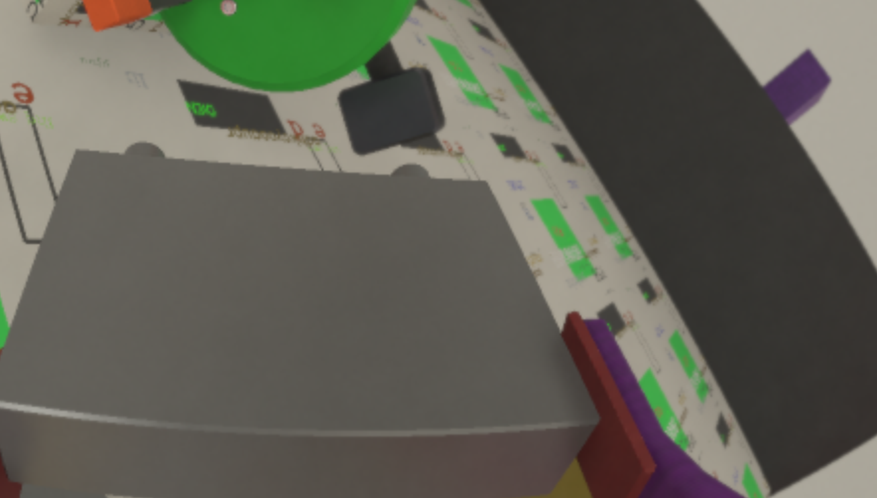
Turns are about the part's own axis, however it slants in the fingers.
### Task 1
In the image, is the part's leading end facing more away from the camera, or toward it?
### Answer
Away
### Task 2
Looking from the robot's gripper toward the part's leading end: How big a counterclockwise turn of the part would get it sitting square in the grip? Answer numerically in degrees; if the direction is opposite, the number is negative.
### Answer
9
